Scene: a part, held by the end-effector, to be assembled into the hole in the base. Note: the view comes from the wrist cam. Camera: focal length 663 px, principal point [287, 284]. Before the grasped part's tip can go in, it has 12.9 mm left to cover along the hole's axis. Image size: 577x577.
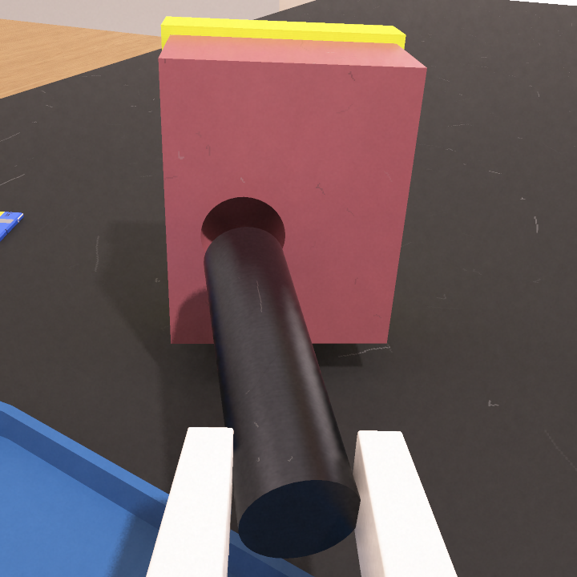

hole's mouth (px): [243, 236]
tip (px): [244, 261]
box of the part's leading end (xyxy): [203, 227, 283, 294]
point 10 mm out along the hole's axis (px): [243, 255]
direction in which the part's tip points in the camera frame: [-0.17, -0.58, 0.80]
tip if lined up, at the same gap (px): [244, 261]
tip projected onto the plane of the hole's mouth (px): [243, 236]
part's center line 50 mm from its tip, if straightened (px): [249, 409]

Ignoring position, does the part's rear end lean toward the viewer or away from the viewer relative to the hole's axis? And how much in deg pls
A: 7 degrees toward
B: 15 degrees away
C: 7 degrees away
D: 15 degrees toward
C

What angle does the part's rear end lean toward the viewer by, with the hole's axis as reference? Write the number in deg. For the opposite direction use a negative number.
-7

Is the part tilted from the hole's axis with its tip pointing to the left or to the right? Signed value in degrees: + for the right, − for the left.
-6
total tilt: 9 degrees
